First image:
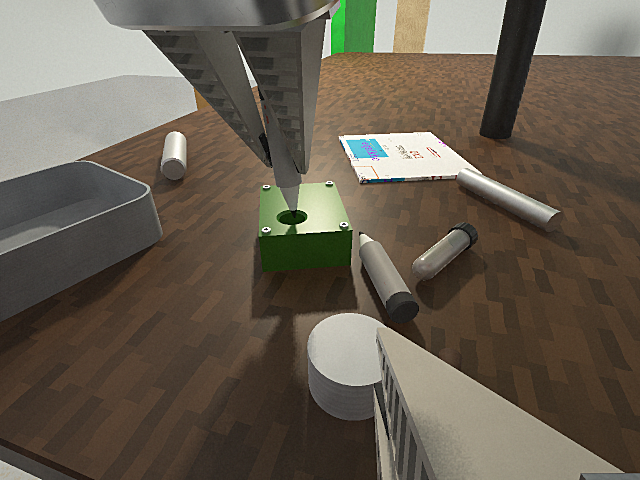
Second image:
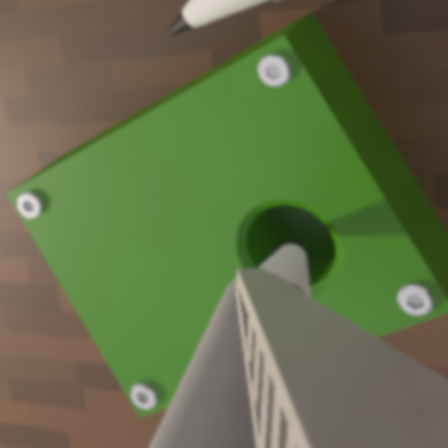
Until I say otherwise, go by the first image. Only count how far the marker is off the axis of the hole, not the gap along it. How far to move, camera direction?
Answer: 4.4 mm away from the camera.
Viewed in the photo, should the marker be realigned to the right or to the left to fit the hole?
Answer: Left
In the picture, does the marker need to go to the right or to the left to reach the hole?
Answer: It needs to go to the left.
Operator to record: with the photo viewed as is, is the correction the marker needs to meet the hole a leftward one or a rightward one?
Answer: Leftward
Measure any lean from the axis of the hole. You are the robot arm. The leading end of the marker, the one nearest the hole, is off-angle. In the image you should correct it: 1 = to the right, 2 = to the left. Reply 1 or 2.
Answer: 2
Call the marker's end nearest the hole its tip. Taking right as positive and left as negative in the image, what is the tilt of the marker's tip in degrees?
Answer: 6°
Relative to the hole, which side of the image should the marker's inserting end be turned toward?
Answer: Left
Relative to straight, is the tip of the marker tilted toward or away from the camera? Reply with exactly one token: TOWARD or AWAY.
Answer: TOWARD
